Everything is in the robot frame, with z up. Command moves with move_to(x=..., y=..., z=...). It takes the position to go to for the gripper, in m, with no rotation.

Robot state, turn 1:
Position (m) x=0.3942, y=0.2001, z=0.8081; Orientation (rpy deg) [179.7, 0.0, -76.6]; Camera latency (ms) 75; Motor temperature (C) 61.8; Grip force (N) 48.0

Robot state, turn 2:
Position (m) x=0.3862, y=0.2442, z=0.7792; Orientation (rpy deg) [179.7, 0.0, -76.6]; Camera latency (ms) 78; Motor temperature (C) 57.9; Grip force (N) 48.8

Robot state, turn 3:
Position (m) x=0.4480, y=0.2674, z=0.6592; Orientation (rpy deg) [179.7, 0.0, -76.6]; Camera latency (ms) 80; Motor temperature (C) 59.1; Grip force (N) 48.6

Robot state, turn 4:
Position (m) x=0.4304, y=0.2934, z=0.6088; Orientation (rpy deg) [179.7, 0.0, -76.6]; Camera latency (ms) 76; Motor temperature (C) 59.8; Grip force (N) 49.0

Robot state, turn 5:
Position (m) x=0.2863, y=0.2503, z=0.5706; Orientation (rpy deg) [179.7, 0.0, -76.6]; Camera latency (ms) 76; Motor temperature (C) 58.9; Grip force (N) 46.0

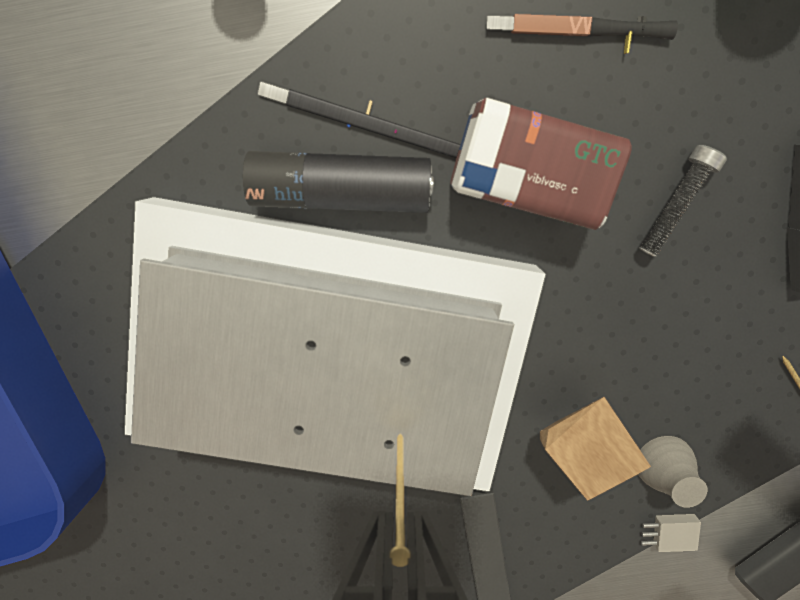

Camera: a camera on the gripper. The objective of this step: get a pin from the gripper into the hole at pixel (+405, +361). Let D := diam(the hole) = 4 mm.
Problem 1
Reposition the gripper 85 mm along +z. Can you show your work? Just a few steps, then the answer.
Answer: Now at x=0.2863, y=0.2503, z=0.5706
Move by x=0.0000, y=0.0000, z=0.0850
x: 0.2863 + 0.0000 = 0.2863
y: 0.2503 + 0.0000 = 0.2503
z: 0.5706 + 0.0850 = 0.6556
=> move_to(x=0.2863, y=0.2503, z=0.6556)
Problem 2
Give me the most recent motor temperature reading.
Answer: 58.9 C
